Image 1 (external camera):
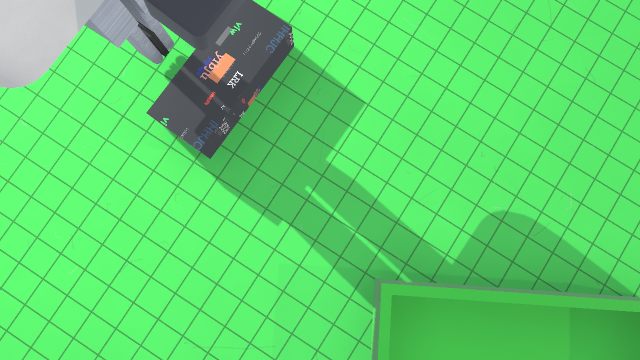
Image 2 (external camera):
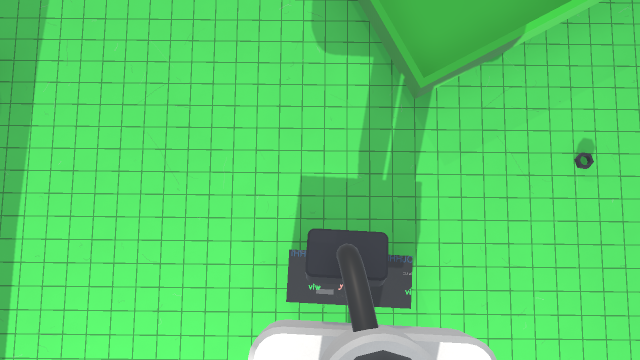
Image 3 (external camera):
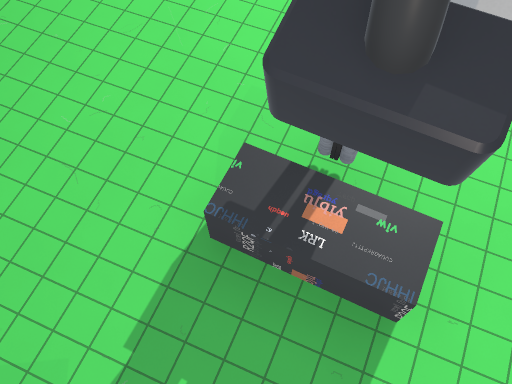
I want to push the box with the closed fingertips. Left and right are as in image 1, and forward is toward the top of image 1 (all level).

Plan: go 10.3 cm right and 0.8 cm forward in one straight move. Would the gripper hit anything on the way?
Yes
